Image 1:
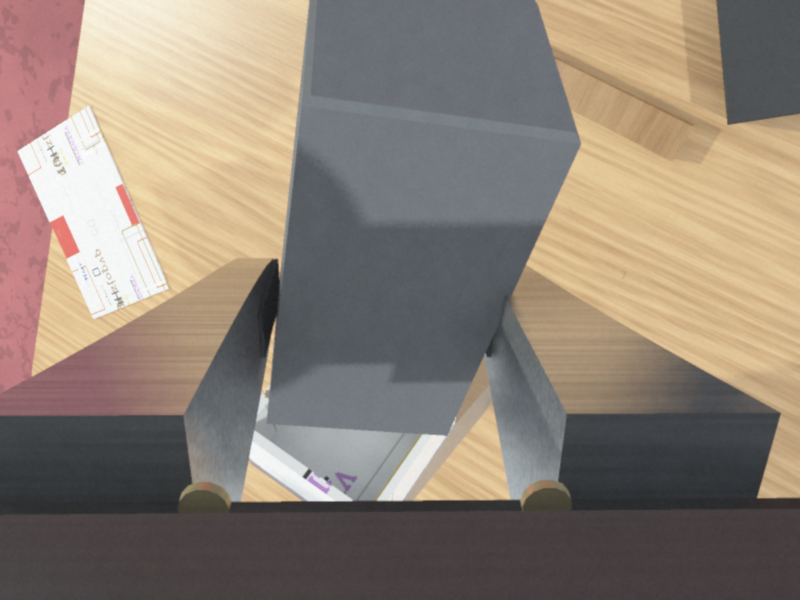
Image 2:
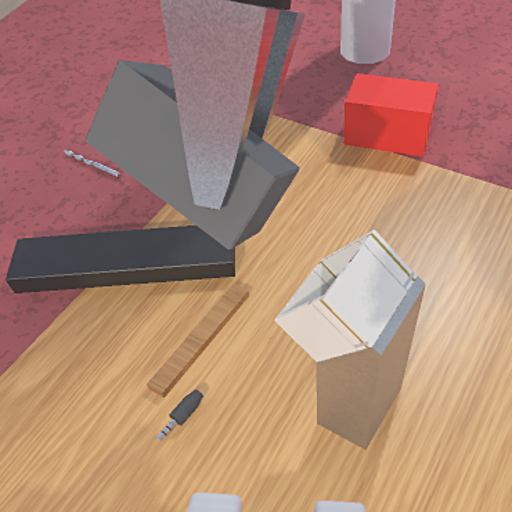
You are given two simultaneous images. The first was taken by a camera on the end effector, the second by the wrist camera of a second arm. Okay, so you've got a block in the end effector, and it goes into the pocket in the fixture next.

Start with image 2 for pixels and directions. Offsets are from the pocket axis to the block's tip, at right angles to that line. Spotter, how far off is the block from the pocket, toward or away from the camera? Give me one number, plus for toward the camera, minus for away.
-2.0 mm
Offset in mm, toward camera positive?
-2.0 mm
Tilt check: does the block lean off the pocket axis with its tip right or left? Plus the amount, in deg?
right, 9°
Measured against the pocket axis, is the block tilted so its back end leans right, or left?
left
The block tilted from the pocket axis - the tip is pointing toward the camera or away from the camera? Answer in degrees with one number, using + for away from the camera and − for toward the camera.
-14
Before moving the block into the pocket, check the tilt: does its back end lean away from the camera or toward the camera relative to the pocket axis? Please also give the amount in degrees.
away, 14°
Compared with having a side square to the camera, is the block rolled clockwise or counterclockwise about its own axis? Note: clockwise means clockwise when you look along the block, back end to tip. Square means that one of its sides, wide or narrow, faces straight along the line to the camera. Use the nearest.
clockwise
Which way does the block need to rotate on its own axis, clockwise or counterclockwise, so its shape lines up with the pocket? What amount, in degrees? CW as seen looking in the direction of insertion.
clockwise, 35°
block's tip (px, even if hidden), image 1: (357, 358)
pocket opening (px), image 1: (350, 408)
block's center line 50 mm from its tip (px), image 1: (404, 173)
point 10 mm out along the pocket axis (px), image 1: (349, 394)
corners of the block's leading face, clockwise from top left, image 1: (282, 291), (430, 305), (441, 433), (271, 422)
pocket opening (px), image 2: (322, 276)
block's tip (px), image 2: (266, 208)
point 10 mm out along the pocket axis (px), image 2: (306, 259)
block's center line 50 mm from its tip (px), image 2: (170, 134)
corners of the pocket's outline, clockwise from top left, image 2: (321, 261), (368, 235), (324, 294), (279, 315)
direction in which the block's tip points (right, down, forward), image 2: [0.80, 0.60, 0.00]
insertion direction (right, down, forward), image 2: [0.69, 0.67, 0.26]
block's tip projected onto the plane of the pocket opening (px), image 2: (327, 270)
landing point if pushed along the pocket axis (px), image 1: (361, 416)
